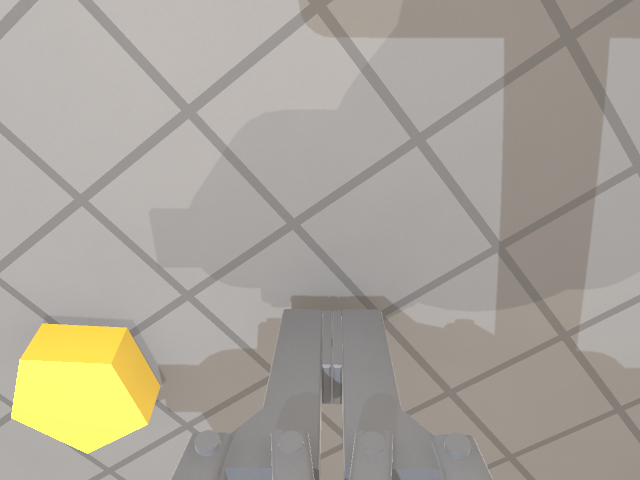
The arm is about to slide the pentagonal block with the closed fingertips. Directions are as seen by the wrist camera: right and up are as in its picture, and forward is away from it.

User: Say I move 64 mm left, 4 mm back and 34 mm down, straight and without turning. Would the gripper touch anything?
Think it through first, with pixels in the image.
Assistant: Path of the gripper's tip: [332, 328] to [64, 473]
Height above the table: 8 mm to 31 mm
Nothing is in the way.
Answer: No.

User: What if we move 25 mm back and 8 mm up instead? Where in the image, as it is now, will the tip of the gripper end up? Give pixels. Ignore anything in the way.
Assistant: [334, 307]
